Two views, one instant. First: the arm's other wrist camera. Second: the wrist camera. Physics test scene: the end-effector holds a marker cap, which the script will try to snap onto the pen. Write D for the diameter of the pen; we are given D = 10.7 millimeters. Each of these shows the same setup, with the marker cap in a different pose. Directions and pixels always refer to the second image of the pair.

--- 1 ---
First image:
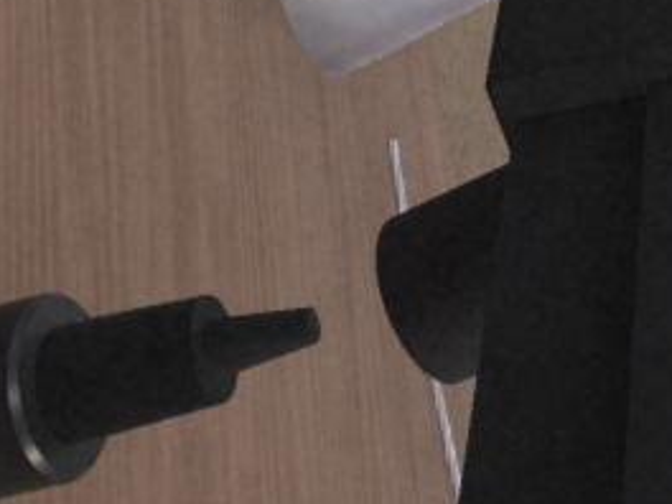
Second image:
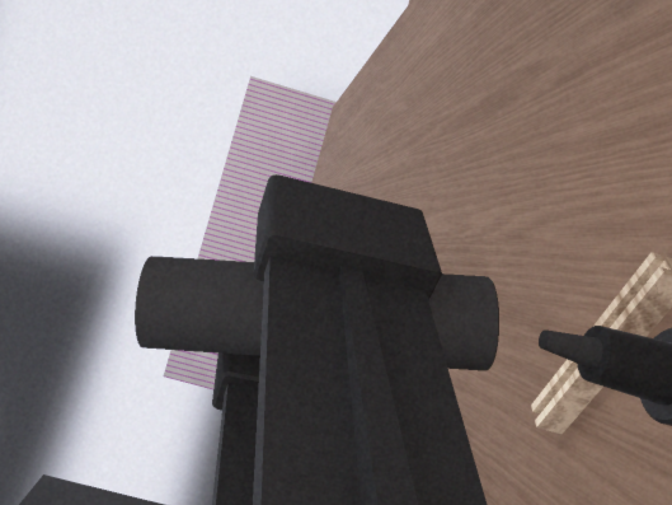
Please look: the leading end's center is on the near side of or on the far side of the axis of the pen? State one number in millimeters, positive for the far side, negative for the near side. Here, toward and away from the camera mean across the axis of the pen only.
-0.1
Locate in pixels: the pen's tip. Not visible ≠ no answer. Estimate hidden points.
[543, 339]

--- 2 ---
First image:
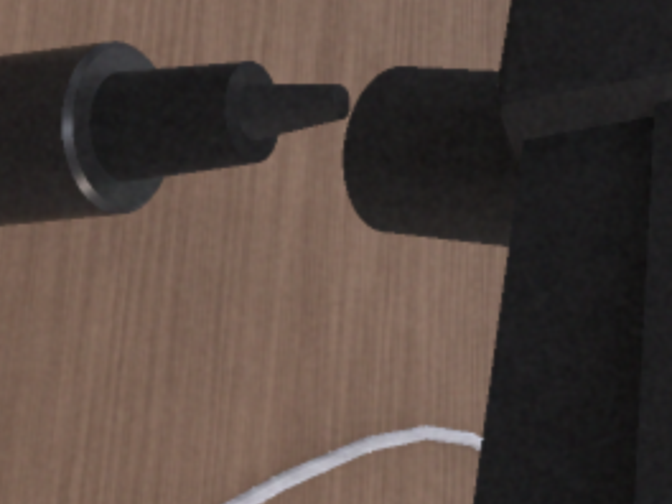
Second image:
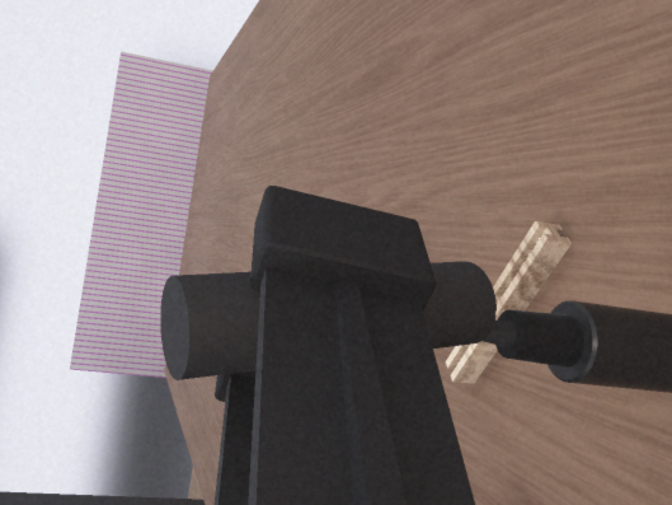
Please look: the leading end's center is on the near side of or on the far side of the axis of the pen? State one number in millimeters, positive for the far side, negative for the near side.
-3.9
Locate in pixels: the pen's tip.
[467, 329]

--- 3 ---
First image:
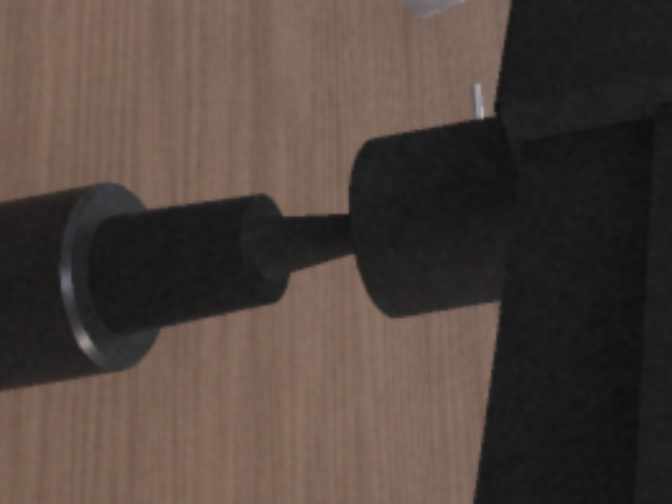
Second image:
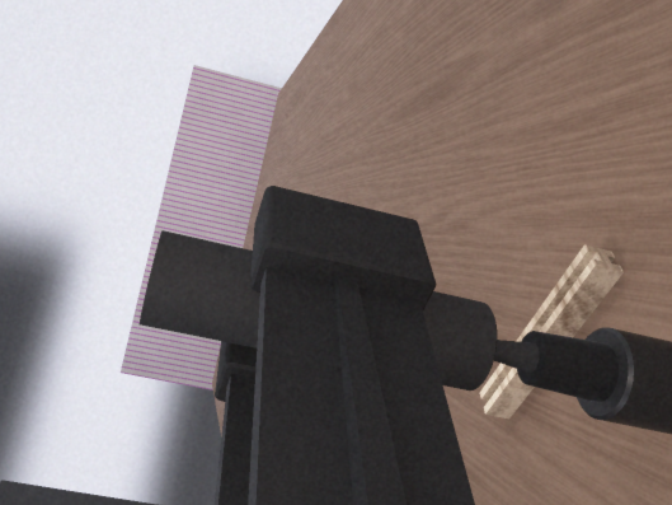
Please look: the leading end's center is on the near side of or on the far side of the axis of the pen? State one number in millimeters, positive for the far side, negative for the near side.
0.0
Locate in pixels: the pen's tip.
[484, 347]

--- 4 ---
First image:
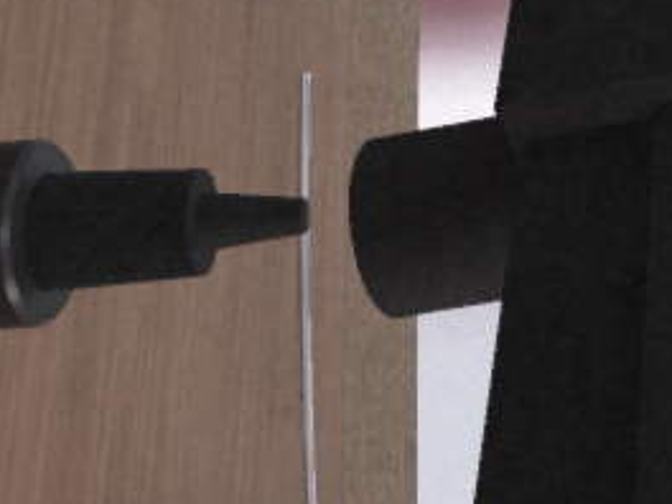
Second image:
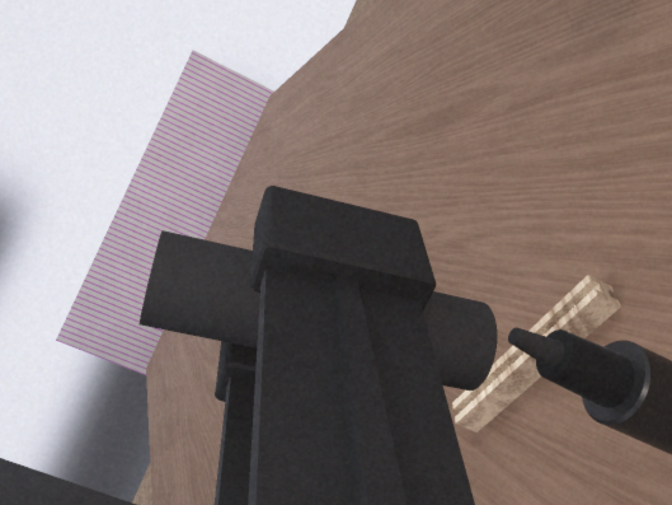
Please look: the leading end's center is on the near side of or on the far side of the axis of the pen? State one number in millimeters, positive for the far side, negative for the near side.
-2.7
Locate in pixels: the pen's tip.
[513, 335]

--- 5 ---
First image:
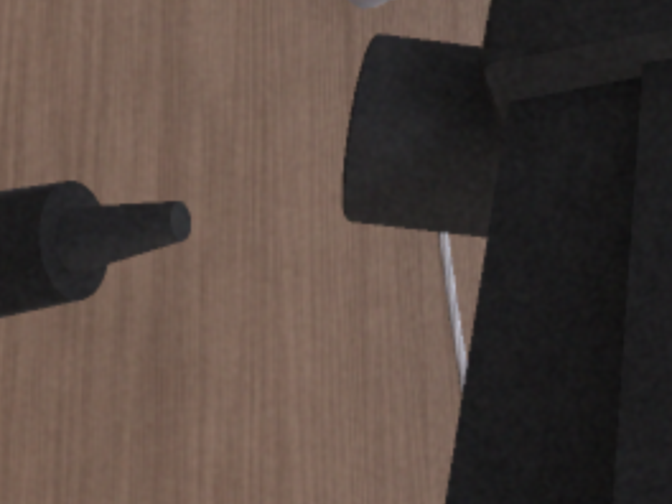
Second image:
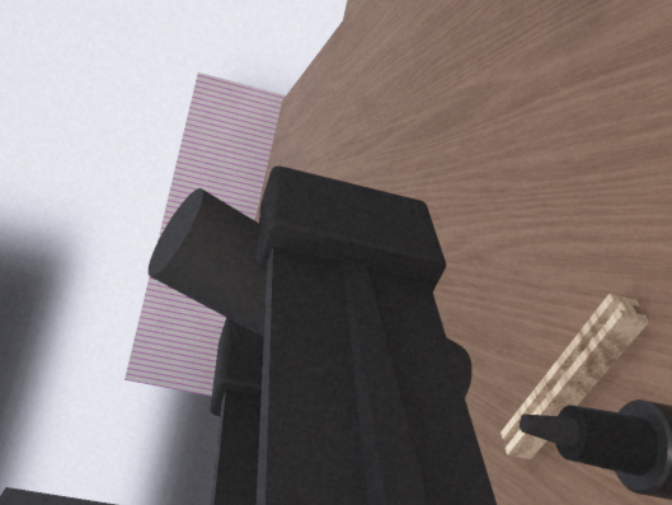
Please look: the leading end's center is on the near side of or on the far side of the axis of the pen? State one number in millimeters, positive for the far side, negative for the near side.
5.4
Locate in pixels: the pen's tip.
[524, 423]
